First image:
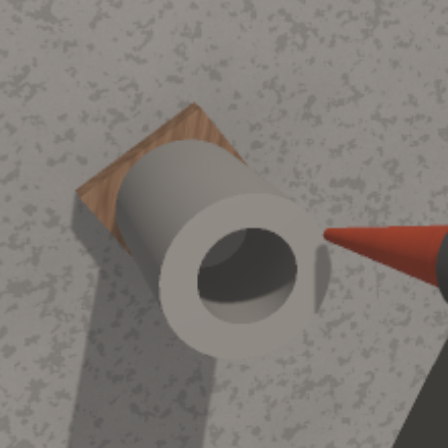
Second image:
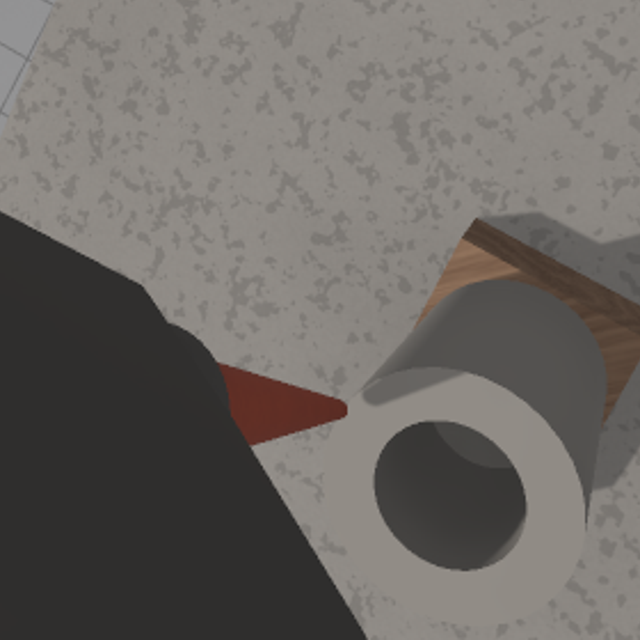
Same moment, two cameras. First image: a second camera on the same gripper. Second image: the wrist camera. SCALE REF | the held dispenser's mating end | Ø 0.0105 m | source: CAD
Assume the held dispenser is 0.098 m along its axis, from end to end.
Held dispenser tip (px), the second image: (338, 409)
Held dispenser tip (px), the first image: (328, 234)
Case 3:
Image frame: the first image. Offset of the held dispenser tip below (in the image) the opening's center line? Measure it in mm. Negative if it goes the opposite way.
-6.0
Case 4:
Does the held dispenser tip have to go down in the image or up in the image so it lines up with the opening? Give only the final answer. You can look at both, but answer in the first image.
Down
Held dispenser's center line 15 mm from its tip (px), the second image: (281, 408)
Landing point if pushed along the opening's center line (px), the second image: (344, 403)
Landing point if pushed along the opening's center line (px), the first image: (324, 230)
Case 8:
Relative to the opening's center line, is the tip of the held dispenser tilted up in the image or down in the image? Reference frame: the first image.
Down
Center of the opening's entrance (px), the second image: (448, 494)
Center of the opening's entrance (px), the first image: (248, 275)
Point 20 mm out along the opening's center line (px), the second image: (419, 555)
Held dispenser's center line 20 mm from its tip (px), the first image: (395, 246)
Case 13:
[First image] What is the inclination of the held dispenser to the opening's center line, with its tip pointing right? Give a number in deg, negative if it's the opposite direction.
-15
